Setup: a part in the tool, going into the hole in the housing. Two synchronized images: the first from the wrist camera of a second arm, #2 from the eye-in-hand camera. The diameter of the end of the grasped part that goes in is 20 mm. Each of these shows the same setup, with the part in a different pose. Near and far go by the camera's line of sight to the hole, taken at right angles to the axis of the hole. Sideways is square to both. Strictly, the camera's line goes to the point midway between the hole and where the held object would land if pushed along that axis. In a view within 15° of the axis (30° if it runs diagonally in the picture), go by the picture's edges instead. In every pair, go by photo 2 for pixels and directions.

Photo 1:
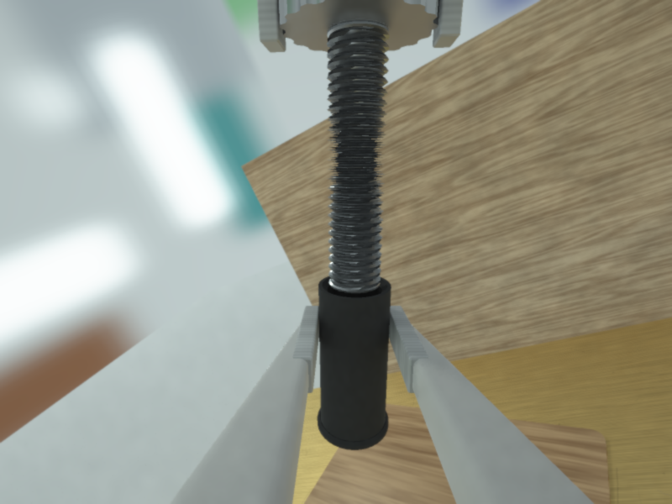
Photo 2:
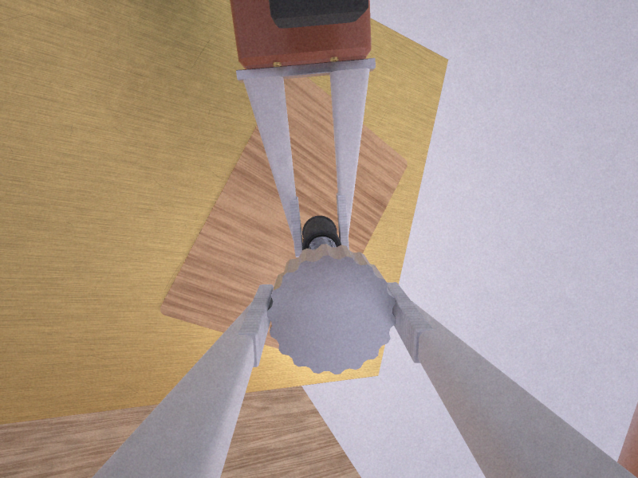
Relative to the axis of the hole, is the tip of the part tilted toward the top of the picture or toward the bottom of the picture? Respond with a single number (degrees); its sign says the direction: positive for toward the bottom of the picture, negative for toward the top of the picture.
0.0
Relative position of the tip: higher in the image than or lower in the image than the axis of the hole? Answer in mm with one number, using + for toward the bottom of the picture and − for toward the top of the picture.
0.0
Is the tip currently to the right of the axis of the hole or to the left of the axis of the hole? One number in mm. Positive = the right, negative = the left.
0.0
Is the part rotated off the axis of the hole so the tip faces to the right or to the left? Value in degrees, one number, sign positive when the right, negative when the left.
0.0
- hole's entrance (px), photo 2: (322, 250)
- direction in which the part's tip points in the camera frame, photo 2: [-0.03, -0.21, 0.98]

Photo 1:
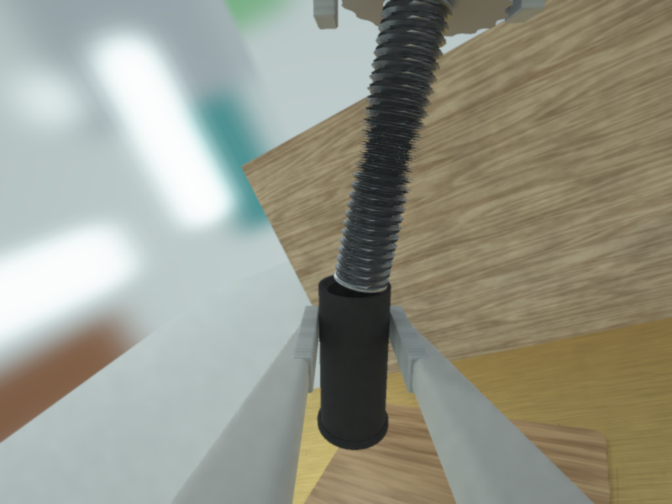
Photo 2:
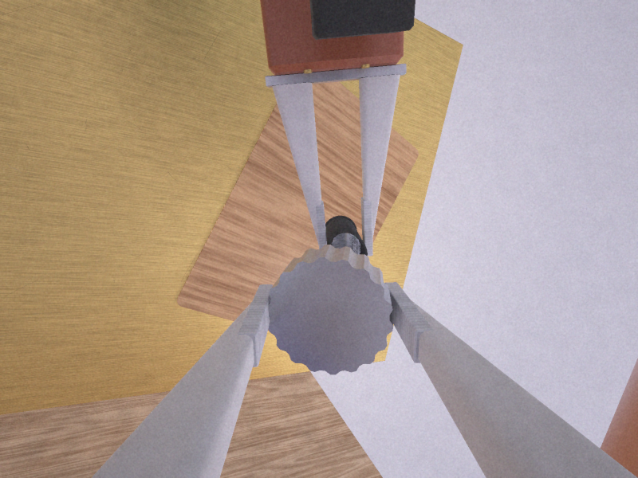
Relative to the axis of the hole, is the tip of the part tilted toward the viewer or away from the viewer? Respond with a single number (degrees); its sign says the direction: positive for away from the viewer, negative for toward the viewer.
+5.0
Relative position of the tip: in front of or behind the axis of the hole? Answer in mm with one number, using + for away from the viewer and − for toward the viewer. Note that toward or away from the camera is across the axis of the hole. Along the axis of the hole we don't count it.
-7.7
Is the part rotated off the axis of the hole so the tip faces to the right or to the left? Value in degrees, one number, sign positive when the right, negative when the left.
+8.8
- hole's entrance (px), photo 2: (347, 254)
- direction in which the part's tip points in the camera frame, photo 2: [0.15, -0.24, 0.96]
